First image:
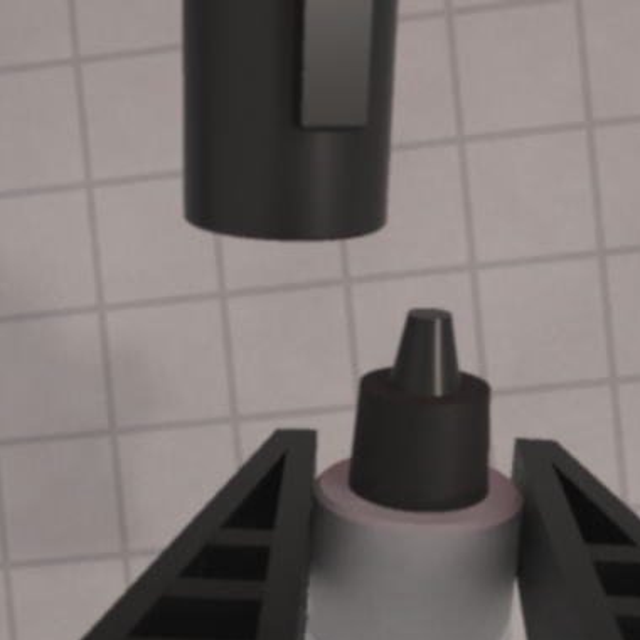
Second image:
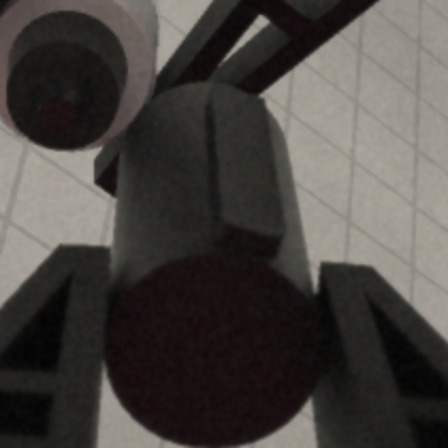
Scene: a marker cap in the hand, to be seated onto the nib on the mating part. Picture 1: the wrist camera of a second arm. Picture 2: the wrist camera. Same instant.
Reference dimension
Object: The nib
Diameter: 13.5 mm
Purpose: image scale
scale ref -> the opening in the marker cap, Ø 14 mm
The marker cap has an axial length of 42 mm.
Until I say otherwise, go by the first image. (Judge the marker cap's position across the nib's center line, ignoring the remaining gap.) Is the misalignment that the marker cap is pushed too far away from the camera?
No
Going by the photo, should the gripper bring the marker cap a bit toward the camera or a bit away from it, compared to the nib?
A bit away from the camera, 8 mm.
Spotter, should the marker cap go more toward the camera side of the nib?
No
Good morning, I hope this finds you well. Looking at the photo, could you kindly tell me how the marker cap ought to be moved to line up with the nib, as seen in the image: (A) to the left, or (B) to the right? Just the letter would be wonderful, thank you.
B
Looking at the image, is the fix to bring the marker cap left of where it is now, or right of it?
The fix is to bring it right.
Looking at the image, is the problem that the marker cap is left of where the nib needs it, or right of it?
It's left of it.
